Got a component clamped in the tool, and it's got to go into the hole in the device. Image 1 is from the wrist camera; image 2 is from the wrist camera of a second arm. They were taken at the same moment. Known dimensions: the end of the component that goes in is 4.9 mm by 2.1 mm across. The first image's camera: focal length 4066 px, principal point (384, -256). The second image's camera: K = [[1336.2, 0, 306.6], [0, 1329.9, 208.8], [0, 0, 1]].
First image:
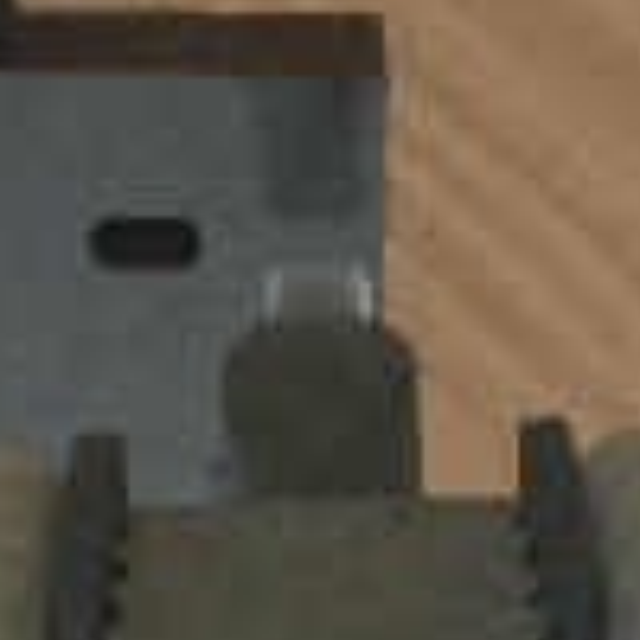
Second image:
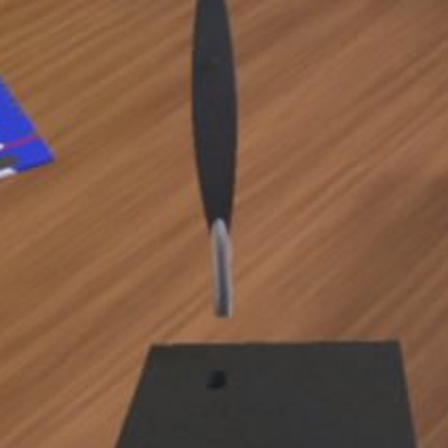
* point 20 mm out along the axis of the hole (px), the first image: (130, 356)
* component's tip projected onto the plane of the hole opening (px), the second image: (224, 353)
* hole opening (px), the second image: (214, 379)
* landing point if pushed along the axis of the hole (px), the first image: (315, 257)
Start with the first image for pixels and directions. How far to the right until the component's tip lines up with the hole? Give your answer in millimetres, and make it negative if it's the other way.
-8.2
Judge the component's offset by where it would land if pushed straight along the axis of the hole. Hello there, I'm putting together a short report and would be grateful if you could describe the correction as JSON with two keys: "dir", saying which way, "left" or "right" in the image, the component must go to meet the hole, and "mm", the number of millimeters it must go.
{"dir": "left", "mm": 8.2}
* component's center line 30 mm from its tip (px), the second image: (213, 53)
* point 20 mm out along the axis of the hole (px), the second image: (207, 205)
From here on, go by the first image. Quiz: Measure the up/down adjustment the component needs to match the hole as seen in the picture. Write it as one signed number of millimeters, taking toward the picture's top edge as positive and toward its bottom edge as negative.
+0.7 mm
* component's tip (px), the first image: (316, 285)
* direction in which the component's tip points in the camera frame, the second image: [0.02, 0.97, 0.25]
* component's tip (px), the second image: (223, 310)
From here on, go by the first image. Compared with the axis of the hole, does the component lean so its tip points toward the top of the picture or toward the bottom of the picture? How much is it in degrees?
down, 0.1°
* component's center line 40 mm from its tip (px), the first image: (324, 557)
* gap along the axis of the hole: 5.2 mm
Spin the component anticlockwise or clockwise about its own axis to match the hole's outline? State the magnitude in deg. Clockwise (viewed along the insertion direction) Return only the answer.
clockwise, 2.7°
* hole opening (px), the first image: (146, 243)
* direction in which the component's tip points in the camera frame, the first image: [-0.02, -0.12, 0.99]
